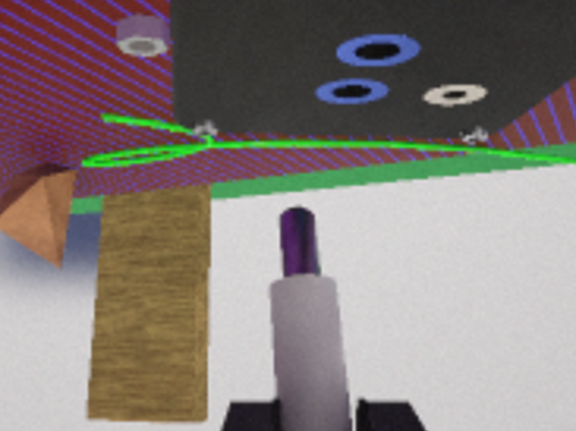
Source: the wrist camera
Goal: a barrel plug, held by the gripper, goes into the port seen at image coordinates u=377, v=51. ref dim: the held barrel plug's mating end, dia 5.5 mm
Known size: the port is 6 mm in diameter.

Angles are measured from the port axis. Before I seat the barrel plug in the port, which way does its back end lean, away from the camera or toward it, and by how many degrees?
Toward the camera, by 11 degrees.
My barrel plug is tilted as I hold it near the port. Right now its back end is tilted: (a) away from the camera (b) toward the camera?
b
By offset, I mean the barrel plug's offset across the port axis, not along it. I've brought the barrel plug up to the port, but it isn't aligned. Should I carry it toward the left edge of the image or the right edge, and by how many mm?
The right edge, 12.3 mm
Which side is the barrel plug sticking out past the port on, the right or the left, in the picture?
left
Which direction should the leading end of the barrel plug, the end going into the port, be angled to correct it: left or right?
right
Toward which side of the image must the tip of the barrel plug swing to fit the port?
Right
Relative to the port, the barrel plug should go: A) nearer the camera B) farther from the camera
A
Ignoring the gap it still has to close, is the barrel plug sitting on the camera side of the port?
No
